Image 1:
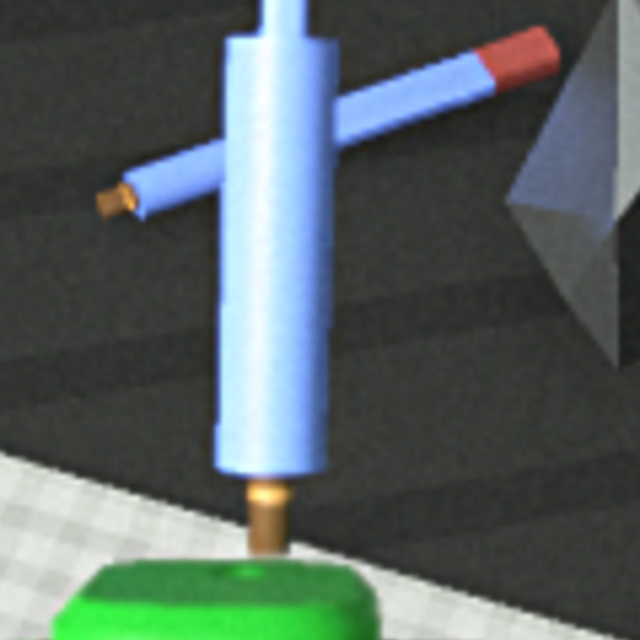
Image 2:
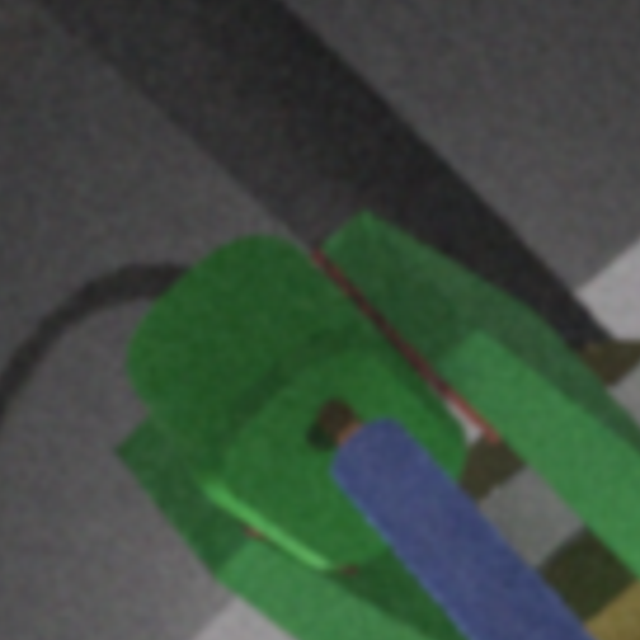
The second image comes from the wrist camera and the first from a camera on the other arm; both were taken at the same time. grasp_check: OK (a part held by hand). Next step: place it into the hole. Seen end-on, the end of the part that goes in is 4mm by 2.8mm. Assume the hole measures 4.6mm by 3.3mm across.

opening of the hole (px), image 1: [238, 571]
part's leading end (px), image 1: [269, 553]
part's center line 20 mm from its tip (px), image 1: [277, 244]
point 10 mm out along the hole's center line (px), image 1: [239, 417]
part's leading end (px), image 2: [333, 412]
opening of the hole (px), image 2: [325, 434]
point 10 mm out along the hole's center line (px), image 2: [383, 506]
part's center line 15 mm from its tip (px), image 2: [432, 525]
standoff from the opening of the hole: 1.0 mm
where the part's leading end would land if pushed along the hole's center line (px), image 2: [327, 406]
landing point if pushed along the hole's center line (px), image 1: [269, 567]
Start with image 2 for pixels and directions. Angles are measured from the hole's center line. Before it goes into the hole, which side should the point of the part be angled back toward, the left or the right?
It should be angled back toward the right.
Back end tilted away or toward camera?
away
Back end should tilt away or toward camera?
toward
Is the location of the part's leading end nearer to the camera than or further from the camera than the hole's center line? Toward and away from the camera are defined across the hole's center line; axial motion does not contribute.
nearer
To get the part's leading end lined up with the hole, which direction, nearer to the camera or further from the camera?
further
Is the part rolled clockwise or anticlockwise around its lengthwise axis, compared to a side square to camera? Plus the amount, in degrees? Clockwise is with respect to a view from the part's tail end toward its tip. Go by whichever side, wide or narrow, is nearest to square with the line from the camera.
Unclear from this view: probably between 20° clockwise and 17° anticlockwise. A closer look or another angle would help.
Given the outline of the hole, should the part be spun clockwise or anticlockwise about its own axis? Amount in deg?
Can't tell exactly from this view: probably between 27° clockwise and 9° anticlockwise. A closer look or another angle would help.
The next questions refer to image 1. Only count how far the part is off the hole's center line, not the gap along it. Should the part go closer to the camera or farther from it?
Closer
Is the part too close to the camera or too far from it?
Too far
